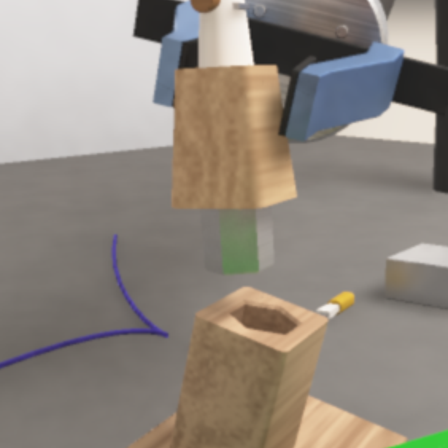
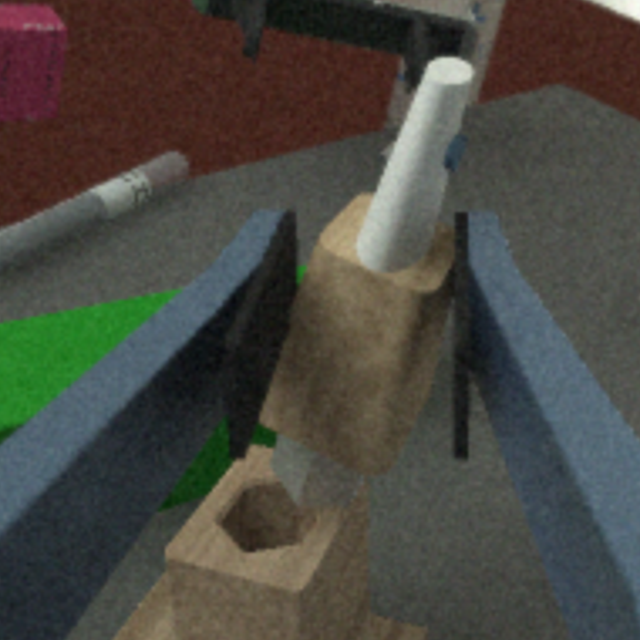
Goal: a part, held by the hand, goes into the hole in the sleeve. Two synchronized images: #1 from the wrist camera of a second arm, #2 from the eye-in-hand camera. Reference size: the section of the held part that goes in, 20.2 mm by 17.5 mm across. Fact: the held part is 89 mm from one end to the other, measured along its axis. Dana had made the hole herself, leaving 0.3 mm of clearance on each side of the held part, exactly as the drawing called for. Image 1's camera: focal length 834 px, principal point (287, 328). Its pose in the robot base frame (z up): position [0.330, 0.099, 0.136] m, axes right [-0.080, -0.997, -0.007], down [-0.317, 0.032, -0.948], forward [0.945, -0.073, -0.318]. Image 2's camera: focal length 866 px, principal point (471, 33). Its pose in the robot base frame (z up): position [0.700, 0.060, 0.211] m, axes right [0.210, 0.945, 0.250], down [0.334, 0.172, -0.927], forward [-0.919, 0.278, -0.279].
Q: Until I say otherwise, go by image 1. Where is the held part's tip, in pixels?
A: (239, 268)
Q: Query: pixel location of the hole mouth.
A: (264, 316)
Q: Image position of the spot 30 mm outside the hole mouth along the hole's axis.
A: (286, 219)
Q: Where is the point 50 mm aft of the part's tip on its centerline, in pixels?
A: (228, 88)
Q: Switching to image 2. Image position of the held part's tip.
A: (319, 470)
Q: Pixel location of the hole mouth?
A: (272, 510)
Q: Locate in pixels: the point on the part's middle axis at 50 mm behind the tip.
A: (387, 263)
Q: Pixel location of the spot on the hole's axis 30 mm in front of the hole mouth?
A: (266, 379)
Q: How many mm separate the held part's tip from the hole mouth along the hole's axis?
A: 11.6 mm
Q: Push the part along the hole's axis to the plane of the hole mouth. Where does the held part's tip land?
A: (321, 520)
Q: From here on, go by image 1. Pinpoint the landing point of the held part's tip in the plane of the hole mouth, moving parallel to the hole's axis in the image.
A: (232, 304)
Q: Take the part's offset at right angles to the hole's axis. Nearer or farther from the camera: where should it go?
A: nearer
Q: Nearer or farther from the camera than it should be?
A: farther
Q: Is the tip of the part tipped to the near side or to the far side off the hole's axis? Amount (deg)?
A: Near side, 9°
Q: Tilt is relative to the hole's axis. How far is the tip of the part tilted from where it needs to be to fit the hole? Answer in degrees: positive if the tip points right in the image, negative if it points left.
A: +16°
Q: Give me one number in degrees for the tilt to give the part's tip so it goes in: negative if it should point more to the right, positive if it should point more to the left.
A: +16°
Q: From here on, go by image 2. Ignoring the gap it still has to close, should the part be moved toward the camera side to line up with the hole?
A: No
